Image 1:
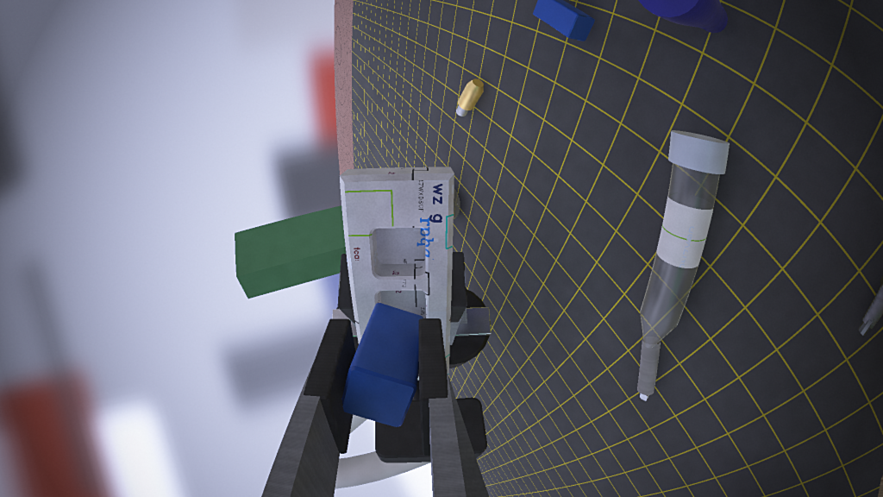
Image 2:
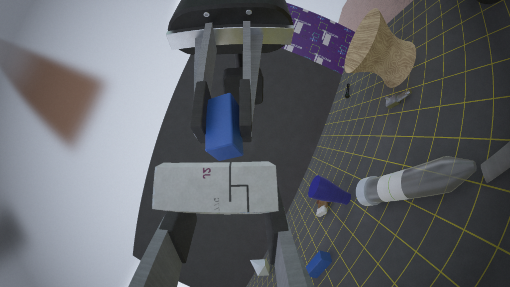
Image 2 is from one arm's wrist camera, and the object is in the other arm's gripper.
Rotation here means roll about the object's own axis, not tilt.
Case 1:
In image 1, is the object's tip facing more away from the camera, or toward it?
Away

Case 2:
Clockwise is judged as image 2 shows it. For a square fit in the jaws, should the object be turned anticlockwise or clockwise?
Clockwise

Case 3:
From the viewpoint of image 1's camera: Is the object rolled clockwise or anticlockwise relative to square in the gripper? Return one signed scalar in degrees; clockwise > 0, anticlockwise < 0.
+19
